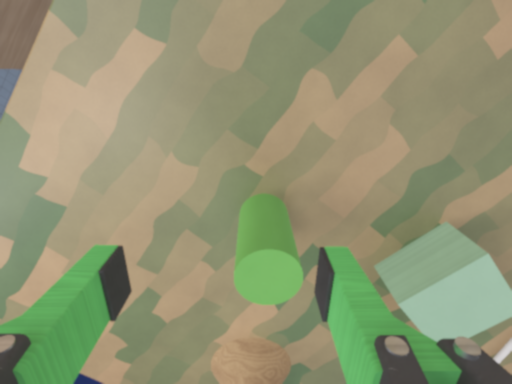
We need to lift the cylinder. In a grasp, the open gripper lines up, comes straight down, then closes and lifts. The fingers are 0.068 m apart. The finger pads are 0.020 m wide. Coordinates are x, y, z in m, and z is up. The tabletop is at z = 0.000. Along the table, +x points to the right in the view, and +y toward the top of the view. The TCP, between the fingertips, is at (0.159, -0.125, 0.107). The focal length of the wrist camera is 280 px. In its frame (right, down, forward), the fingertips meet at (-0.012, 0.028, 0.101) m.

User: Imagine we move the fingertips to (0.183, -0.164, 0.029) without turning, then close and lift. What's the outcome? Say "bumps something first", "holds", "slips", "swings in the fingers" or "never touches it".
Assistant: holds
